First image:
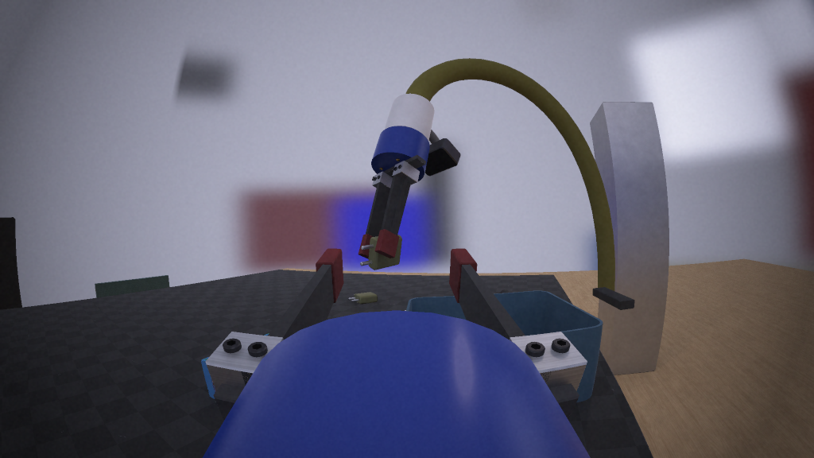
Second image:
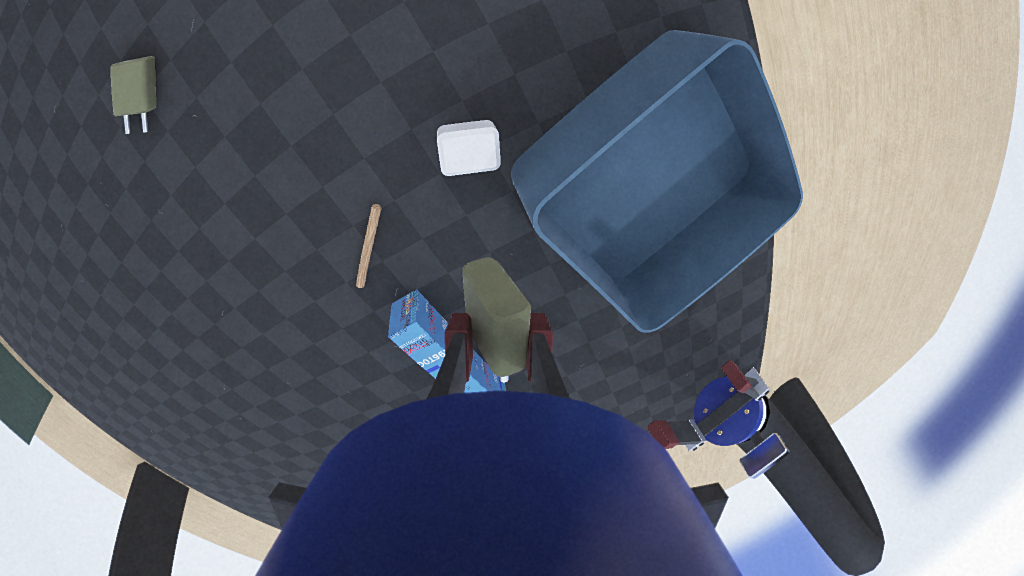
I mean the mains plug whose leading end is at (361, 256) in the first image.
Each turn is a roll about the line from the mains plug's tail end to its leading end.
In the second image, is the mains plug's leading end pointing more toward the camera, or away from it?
away

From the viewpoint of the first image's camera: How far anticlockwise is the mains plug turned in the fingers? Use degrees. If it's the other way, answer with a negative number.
-25
